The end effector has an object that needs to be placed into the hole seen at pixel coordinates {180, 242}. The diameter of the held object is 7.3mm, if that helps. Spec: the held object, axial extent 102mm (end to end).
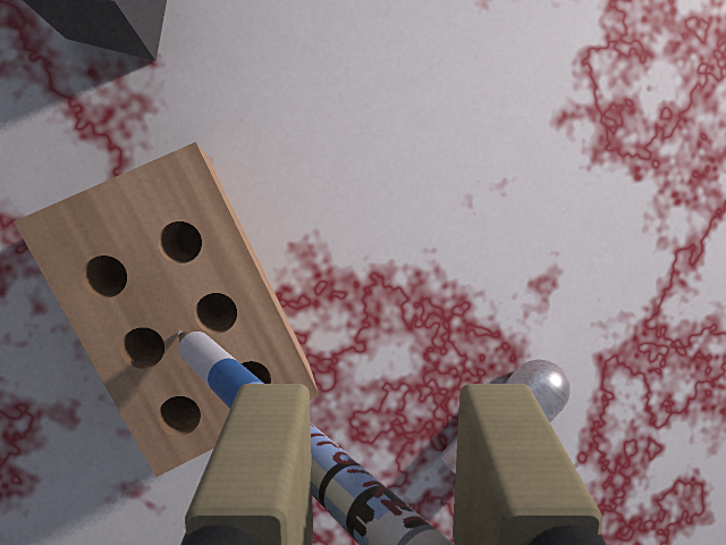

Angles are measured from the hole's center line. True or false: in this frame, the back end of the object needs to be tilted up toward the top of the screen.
True

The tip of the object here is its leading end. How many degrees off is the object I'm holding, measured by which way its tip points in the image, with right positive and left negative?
-23°

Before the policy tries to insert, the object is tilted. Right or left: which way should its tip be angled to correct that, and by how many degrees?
Right, 23 degrees

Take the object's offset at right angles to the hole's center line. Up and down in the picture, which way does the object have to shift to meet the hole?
Up

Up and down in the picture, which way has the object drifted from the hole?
Down

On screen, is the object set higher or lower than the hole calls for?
lower

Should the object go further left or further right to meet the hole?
right

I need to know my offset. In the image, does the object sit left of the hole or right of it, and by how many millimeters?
Left of it, 1 mm

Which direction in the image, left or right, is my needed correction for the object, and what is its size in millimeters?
Right, 1 mm
